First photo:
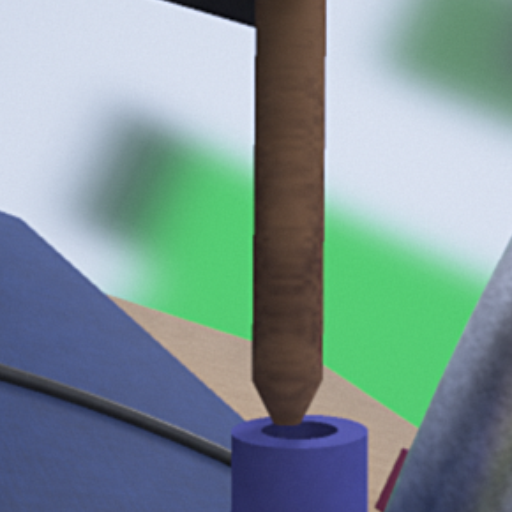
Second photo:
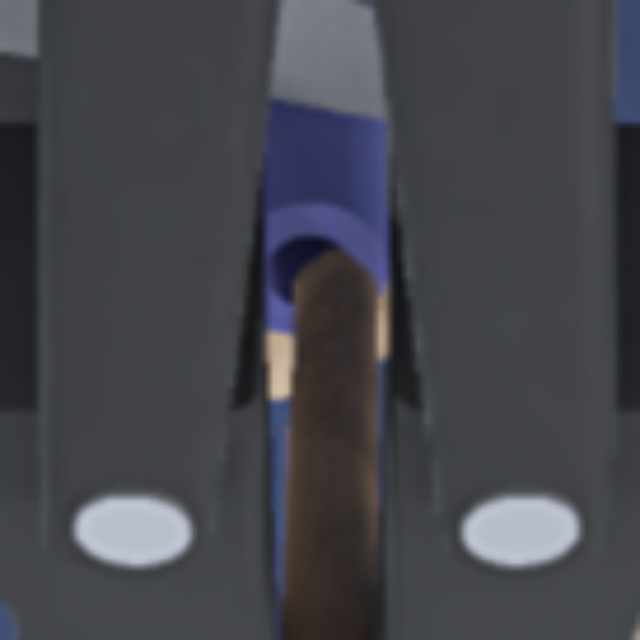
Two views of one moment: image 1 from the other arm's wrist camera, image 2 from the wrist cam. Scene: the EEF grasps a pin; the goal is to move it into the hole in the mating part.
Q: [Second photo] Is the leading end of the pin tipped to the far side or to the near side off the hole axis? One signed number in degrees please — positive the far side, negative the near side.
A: -0.4

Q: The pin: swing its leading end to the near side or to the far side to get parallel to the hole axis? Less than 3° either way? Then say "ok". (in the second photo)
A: ok

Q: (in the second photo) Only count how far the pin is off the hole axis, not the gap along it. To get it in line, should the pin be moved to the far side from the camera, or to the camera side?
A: To the far side from the camera, 0.8 mm.

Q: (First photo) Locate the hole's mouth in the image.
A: (299, 429)

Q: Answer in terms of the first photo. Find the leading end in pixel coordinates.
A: (286, 422)

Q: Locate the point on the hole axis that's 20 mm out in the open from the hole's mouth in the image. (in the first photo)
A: (299, 149)

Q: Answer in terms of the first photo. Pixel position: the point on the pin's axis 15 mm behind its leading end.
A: (288, 217)

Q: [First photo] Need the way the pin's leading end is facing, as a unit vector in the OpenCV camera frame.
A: [-0.01, 1.00, 0.00]

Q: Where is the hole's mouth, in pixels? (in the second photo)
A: (310, 272)

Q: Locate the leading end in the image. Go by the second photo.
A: (337, 263)

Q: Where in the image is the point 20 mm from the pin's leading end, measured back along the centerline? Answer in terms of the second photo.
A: (332, 471)

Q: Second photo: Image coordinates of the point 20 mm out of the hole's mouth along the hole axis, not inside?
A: (308, 478)

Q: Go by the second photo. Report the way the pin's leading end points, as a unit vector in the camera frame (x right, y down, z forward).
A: [0.02, -0.77, 0.64]

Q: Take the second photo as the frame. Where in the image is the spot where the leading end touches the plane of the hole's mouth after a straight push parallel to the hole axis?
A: (337, 261)

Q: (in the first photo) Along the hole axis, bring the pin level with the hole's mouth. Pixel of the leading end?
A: (286, 424)
